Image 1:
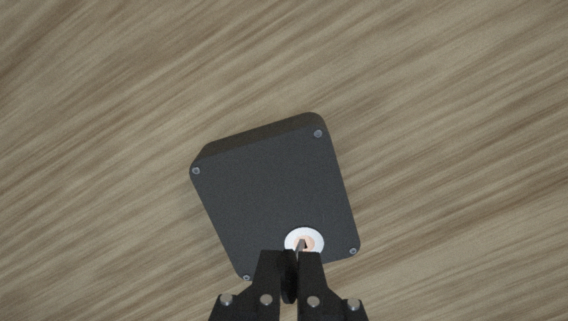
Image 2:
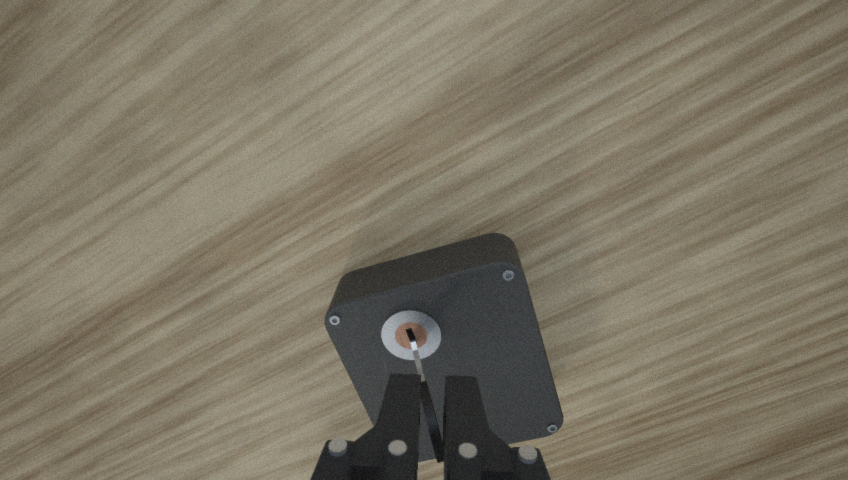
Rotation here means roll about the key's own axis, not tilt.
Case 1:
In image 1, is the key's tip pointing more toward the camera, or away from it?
Away
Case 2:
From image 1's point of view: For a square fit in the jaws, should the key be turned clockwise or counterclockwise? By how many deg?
11° clockwise
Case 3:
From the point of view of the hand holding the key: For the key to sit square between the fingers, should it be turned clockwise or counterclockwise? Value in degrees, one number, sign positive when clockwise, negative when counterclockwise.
11
